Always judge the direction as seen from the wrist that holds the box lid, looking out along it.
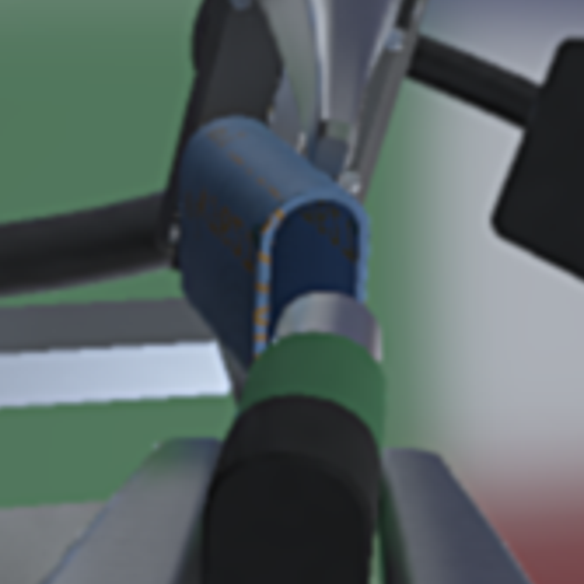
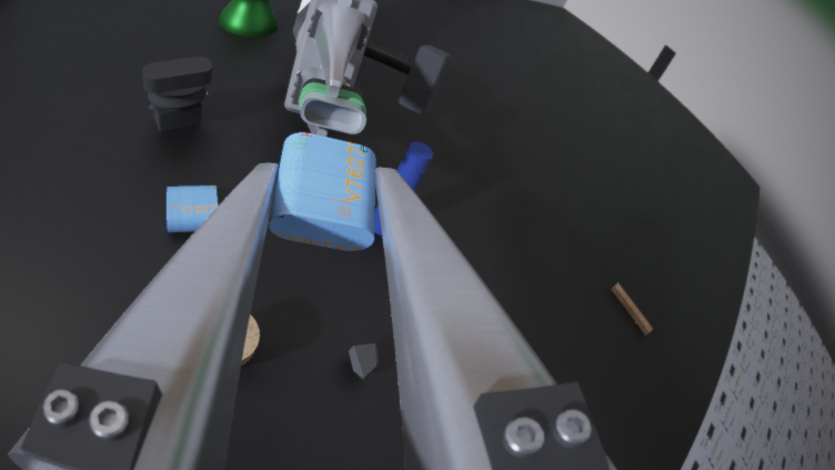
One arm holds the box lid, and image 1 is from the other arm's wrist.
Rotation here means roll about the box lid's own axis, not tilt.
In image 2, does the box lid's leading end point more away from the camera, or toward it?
away

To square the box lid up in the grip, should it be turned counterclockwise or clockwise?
counterclockwise

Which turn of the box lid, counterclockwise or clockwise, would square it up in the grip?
counterclockwise
